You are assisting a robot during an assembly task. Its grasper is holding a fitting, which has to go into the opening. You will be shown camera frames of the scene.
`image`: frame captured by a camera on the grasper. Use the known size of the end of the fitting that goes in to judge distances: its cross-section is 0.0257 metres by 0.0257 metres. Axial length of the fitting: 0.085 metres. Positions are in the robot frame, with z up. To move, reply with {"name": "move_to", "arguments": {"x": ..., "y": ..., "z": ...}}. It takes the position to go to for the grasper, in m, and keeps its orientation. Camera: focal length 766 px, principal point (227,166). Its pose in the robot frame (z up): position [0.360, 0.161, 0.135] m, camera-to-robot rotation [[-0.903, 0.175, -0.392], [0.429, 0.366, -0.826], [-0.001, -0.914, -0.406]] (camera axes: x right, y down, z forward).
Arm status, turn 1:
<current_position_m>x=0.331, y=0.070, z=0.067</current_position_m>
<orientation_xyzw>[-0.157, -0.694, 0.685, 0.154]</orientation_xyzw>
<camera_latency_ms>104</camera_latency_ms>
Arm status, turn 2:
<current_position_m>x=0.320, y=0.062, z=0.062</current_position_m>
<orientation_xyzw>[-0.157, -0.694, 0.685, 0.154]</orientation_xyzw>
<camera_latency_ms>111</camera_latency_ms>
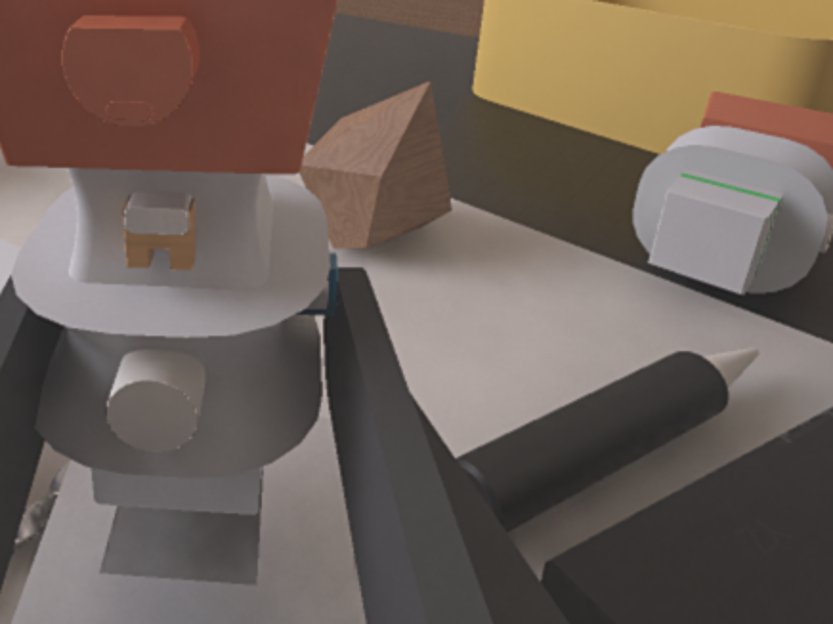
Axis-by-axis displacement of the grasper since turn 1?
x=-0.011, y=-0.008, z=-0.005
